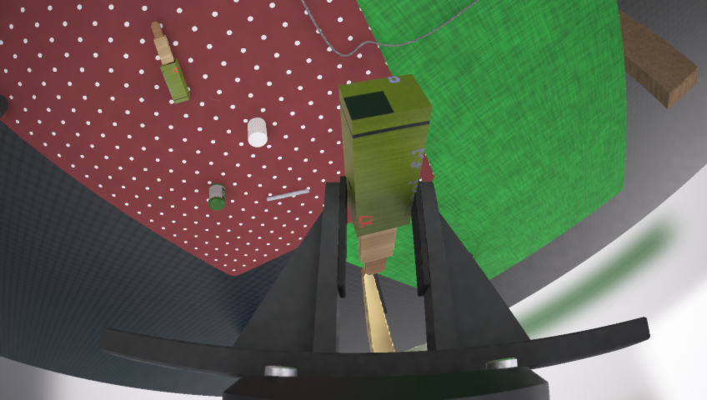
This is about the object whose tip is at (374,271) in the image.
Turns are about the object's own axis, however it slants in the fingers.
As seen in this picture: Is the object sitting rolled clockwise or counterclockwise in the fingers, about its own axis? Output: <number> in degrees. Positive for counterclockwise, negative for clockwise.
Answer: 15
